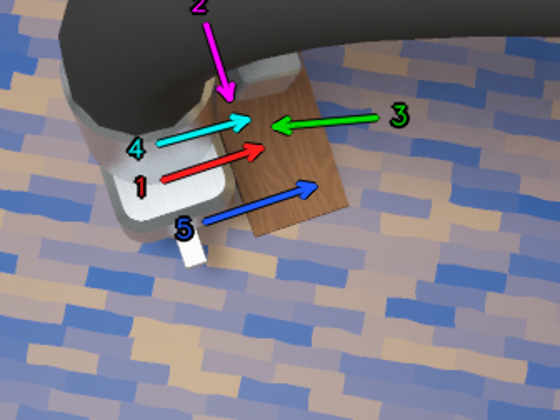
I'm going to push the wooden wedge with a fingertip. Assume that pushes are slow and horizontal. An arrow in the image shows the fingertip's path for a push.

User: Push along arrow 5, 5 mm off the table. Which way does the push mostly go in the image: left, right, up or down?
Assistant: right

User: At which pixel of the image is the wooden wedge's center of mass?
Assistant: (269, 125)

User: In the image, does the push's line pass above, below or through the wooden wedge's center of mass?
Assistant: Below it

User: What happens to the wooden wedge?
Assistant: It slides, and turns counterclockwise by about 45° (seen from above).
